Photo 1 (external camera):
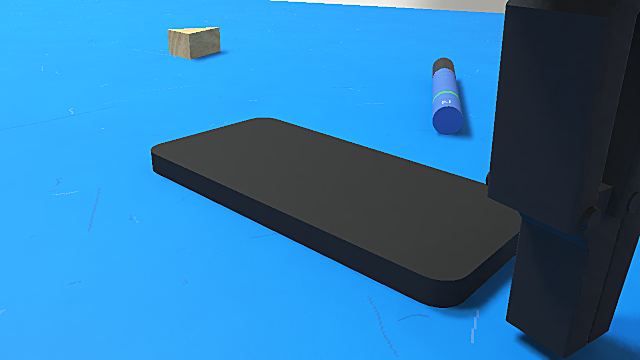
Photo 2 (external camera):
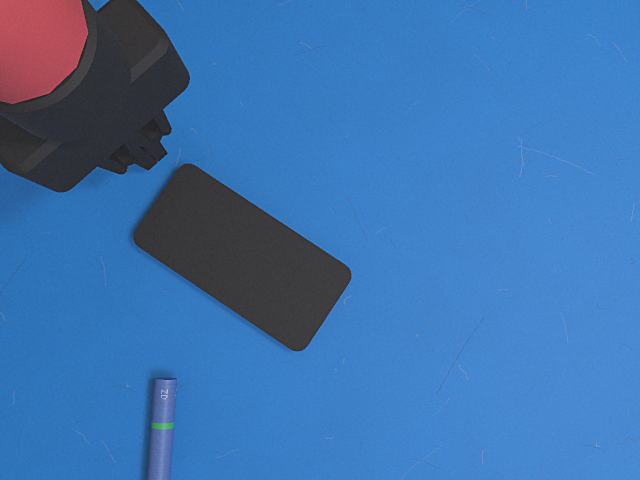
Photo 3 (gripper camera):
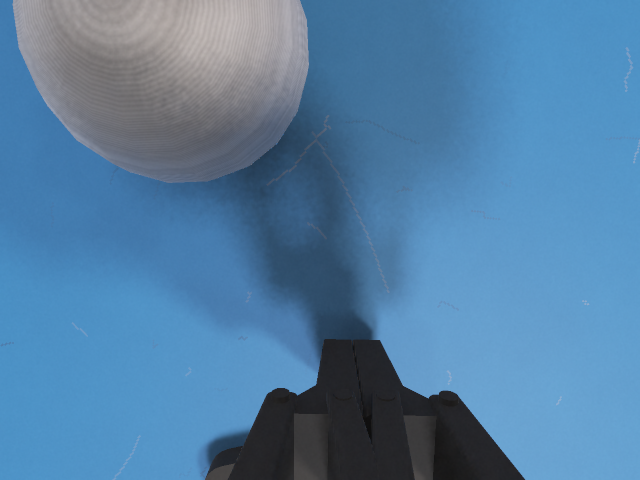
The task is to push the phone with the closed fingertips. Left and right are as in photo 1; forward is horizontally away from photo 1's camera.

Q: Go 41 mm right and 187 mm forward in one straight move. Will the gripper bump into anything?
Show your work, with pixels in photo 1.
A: Path of the gripper's tip: [556, 325] to [497, 116]
Height above the table: 5 mm to 5 mm
After 30 mm, a finger hits the phone at [499, 247].
Answer: Yes
